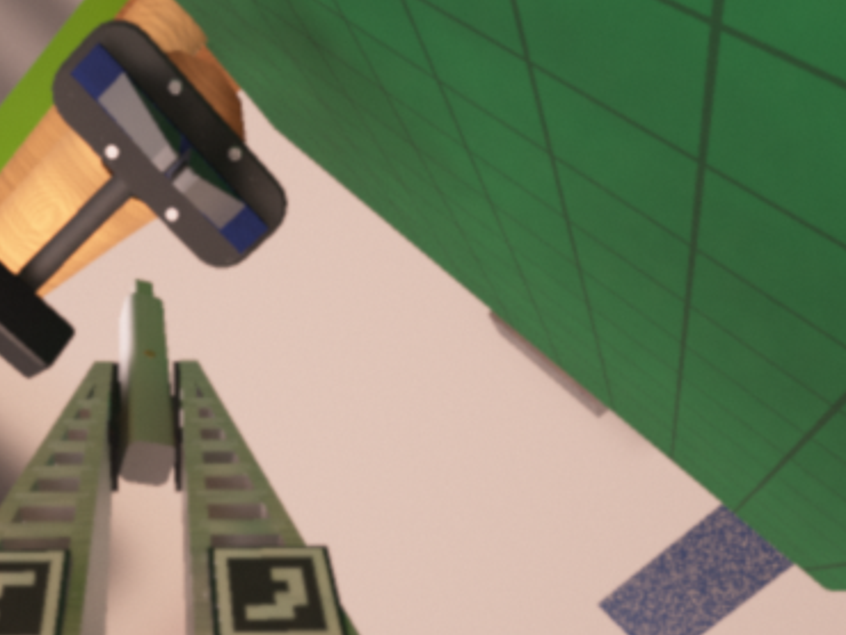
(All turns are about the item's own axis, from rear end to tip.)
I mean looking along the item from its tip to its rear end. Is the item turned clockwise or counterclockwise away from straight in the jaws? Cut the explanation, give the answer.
counterclockwise

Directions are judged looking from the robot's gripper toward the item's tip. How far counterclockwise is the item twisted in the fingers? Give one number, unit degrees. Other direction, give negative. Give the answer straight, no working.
-15
